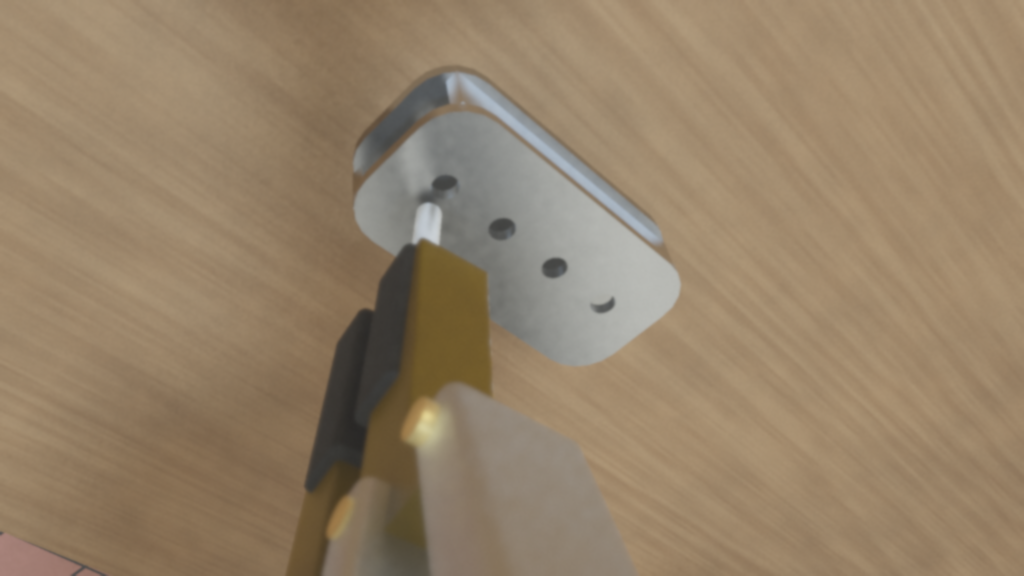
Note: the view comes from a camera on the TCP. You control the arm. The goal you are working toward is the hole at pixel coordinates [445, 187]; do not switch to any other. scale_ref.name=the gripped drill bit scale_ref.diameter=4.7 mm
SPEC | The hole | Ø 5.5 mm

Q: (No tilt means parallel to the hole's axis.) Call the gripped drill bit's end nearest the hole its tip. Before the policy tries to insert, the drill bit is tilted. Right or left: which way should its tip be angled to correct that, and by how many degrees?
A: Left, 6 degrees
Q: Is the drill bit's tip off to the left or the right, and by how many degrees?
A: The right, 6°
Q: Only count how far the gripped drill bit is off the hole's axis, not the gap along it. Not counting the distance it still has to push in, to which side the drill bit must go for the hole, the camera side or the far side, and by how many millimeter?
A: To the camera side, 3.9 mm.
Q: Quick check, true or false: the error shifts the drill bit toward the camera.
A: False
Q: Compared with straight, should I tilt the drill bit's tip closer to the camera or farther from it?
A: Closer to the camera.
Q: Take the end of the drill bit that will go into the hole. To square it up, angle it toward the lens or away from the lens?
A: Toward the lens
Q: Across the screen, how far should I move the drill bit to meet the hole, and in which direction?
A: 3.7 mm to the right
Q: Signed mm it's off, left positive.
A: 3.7 mm
